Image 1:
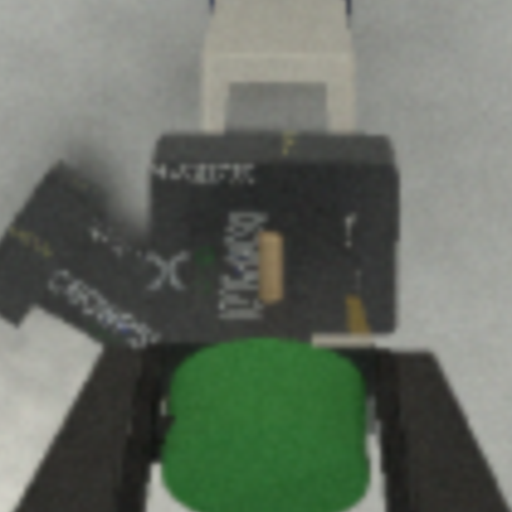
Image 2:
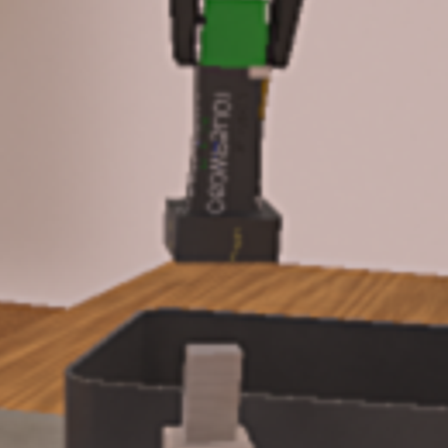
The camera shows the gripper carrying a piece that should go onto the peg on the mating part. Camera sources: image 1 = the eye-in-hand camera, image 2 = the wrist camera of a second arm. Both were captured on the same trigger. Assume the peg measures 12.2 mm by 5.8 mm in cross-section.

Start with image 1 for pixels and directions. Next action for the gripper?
It's lined up and straight, so push it straight on.
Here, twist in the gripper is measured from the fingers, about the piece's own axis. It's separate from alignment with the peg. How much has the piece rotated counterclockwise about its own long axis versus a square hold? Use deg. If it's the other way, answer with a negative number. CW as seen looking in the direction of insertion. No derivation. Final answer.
0
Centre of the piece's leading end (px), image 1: (274, 214)
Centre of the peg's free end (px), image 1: (276, 151)
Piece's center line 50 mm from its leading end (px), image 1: (266, 425)
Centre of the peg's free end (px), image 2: (214, 349)
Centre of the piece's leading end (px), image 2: (220, 252)
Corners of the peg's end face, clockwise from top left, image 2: (186, 345), (236, 344), (242, 353), (190, 354)
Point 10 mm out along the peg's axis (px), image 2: (216, 309)
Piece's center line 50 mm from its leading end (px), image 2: (233, 34)
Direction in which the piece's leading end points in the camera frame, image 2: [-0.06, 0.97, 0.25]
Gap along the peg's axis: 24 mm
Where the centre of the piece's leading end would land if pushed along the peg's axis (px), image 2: (214, 349)
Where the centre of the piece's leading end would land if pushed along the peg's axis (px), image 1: (276, 151)
